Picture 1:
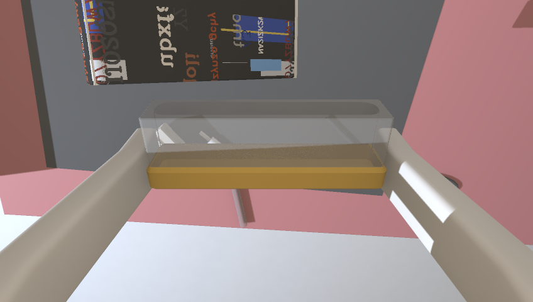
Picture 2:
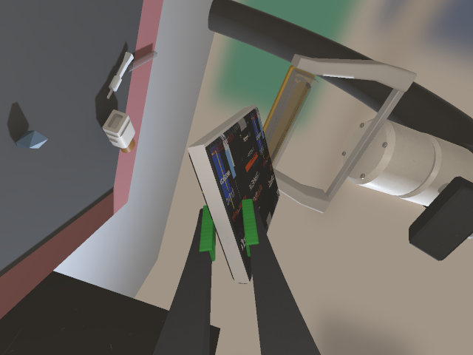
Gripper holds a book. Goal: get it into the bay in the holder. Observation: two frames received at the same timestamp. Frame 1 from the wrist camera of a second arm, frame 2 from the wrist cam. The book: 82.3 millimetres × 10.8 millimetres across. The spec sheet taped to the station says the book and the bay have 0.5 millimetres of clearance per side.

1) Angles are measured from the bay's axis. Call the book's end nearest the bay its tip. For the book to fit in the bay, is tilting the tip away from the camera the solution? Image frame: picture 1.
Yes
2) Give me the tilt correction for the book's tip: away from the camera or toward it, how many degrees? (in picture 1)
Away from the camera, 16°
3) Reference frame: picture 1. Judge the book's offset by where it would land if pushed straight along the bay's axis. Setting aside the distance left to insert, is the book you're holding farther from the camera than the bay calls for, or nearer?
Farther
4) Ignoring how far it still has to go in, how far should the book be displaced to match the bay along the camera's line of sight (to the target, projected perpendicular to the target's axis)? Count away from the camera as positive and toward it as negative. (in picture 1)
-10.0 mm
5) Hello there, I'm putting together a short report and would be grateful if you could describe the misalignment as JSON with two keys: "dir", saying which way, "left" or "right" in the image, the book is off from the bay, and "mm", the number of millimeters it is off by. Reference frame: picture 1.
{"dir": "left", "mm": 20.9}
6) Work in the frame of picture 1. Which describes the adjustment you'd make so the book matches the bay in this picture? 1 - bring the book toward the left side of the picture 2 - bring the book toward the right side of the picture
2
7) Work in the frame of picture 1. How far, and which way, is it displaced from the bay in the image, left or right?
20.9 mm left
